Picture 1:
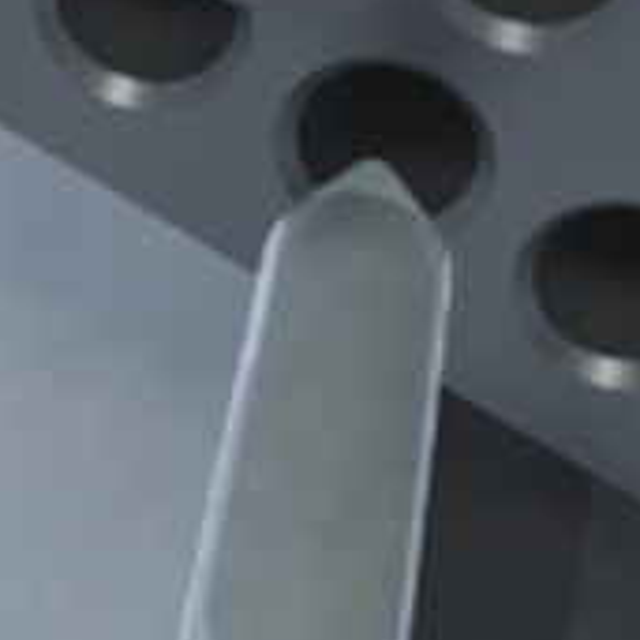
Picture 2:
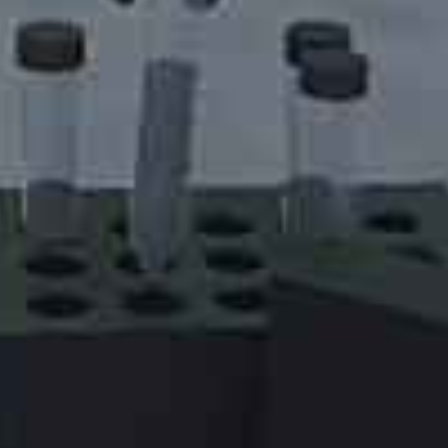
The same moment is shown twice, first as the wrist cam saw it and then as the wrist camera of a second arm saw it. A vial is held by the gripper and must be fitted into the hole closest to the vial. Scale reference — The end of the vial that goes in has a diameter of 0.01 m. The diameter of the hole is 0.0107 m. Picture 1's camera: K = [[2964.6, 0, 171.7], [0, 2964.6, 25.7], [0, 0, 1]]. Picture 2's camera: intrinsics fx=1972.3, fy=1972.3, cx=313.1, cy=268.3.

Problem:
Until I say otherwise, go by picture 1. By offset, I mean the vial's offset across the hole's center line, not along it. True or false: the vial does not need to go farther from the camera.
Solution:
False
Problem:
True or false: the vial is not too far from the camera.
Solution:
True
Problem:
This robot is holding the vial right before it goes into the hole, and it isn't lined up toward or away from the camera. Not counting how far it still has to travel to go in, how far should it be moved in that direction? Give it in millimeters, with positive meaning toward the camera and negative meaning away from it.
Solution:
-0.8 mm
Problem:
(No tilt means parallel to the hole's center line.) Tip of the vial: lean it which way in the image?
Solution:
Right
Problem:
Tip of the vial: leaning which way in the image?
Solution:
Left
